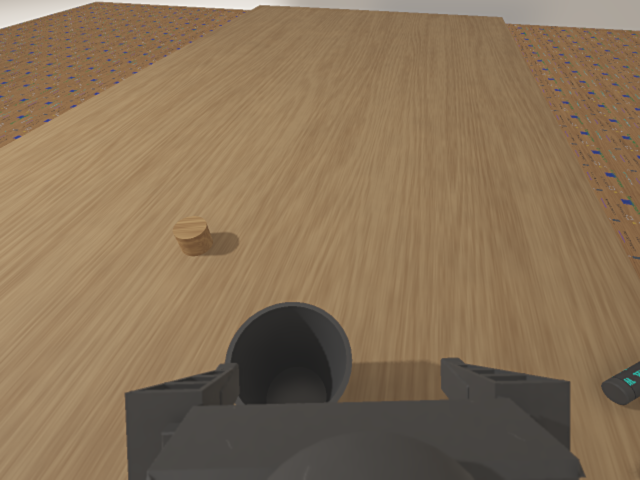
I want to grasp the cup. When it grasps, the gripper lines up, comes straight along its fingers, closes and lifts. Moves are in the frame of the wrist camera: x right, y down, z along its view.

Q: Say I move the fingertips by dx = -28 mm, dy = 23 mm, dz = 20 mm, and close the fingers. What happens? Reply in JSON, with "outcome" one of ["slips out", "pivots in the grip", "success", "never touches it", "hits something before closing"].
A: {"outcome": "slips out"}

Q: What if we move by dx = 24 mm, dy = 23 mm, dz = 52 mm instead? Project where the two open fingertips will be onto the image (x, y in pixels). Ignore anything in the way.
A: (296, 379) and (447, 375)

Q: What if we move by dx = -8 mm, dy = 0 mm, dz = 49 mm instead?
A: (245, 345) and (399, 342)
